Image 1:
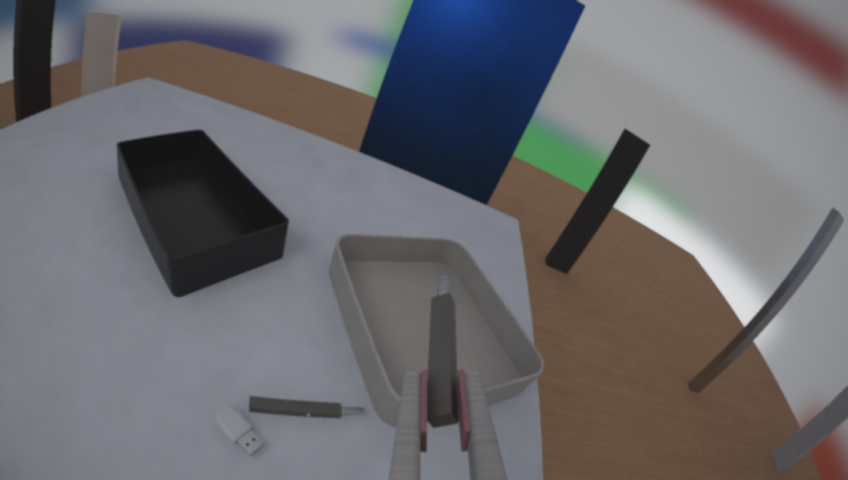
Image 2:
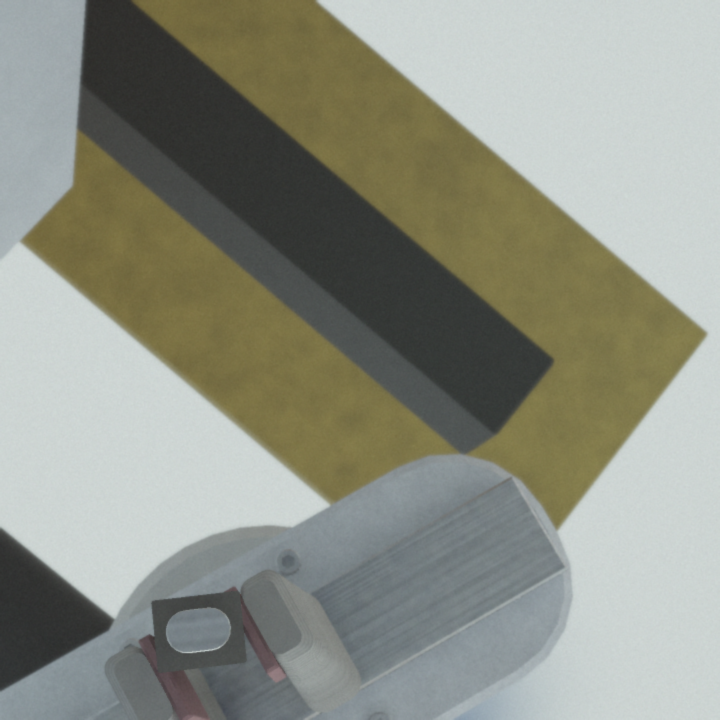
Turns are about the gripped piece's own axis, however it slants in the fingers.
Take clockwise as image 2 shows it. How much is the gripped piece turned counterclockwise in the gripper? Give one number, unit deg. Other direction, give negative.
-23
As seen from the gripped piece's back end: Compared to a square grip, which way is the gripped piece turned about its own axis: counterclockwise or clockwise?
Counterclockwise
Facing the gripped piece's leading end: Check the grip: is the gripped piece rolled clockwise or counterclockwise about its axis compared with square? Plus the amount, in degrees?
Clockwise, 23°
